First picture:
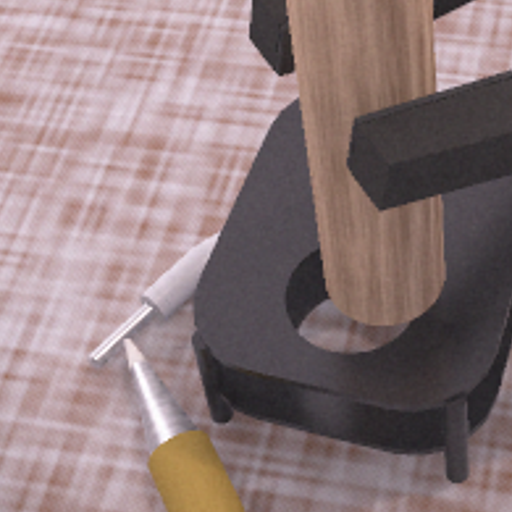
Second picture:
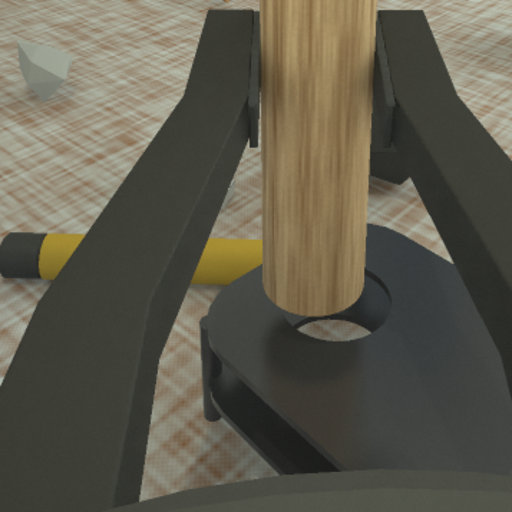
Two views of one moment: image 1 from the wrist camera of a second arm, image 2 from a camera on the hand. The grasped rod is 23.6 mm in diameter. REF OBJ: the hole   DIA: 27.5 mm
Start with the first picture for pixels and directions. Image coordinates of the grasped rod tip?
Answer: [384, 274]

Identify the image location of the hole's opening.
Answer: [352, 294]

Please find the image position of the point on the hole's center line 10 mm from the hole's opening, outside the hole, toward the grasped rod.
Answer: [349, 265]

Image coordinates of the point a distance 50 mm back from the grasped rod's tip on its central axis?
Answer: [369, 105]

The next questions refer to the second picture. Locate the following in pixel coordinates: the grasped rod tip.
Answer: [313, 279]

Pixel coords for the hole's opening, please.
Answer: [335, 298]

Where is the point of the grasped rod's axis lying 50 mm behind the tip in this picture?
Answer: [316, 86]

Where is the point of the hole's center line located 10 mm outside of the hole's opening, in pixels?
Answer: [336, 264]

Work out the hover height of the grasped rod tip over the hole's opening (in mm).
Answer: 9.7 mm

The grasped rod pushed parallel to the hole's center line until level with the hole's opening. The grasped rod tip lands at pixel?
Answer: [312, 313]

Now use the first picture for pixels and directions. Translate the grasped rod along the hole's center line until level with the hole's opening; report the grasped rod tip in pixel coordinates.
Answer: [387, 303]

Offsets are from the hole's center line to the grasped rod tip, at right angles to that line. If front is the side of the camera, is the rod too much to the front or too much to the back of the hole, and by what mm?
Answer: Too much to the front, 3.1 mm.

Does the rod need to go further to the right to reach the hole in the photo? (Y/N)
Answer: N

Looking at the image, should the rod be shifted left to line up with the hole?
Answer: Yes

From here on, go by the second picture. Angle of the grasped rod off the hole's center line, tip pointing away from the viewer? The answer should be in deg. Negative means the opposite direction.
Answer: 0
